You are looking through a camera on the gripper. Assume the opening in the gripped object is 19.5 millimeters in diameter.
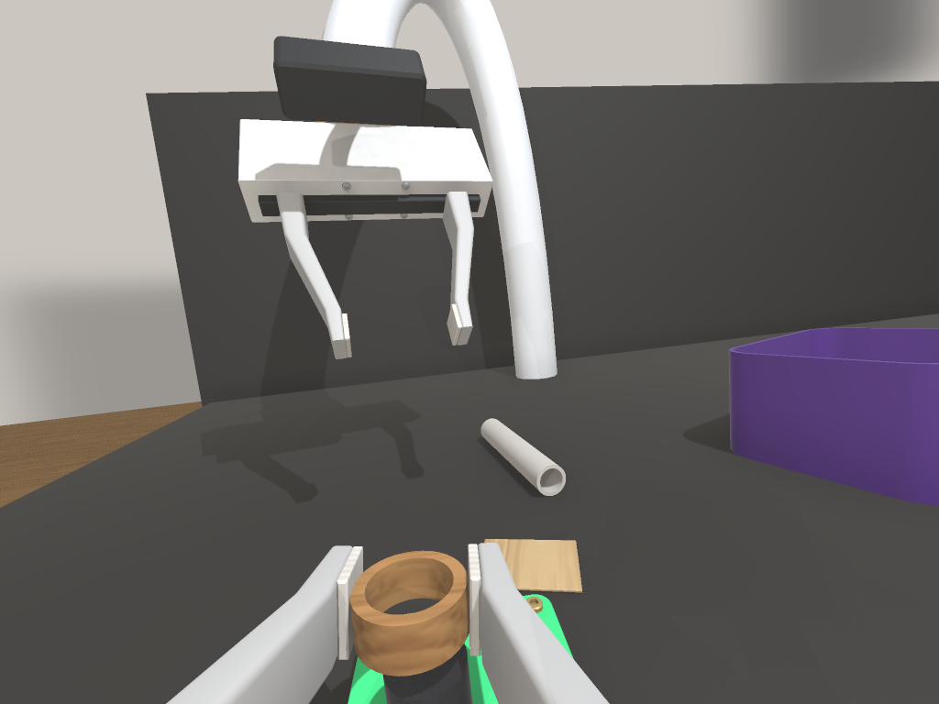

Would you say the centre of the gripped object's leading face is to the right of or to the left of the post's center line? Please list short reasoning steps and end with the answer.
Leading end at [413, 627], post at [425, 659]
Gap along the axis ≈ 5.9 mm
Pushed straight on, it lands at [416, 651]
Its miss has a component of 7.9 px to the left
Scale that way ≈ 4.65 px/mm
Offset = 7.9 / 4.65 = 1.7 mm
Answer: Left
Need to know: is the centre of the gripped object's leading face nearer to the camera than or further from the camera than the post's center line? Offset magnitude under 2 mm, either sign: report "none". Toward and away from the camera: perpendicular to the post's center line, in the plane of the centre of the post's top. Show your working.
Leading end at [413, 627], post at [425, 659]
Gap along the axis ≈ 5.9 mm
Pushed straight on, it lands at [416, 651]
Its miss has a component of 10.1 px further from the camera
Scale that way ≈ 3.74 px/mm
Offset = 10.1 / 3.74 = 2.7 mm
Answer: Further
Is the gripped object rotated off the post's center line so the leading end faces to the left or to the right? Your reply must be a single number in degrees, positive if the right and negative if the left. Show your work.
Leading end at [413, 627]
10 mm back along its center line: [409, 585]
If it were straight, that would be at [408, 586]
The difference has a component of 1.6 px to the right
At about 4.66 px/mm, that's 1.6 / 4.66 = 0.3 mm
Its top leans asin(0.3 / 10) = 2° that way, so its leading end points to the left
Answer: -2
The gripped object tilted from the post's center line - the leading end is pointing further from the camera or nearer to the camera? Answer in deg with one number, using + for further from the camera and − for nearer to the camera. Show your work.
Leading end at [413, 627]
10 mm back along its center line: [409, 585]
If it were straight, that would be at [408, 586]
The difference has a component of 1.3 px further from the camera
At about 3.0 px/mm, that's 1.3 / 3.0 = 0.4 mm
Its top leans asin(0.4 / 10) = 2° that way, so its leading end points nearer to the camera
Answer: -2
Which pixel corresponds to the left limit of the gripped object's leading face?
[354, 640]
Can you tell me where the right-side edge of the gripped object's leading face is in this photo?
[469, 615]
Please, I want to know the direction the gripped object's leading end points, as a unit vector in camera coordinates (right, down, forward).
[0.07, 0.99, 0.07]
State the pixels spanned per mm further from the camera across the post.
3.8
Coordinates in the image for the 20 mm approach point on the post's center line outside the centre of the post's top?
[415, 575]
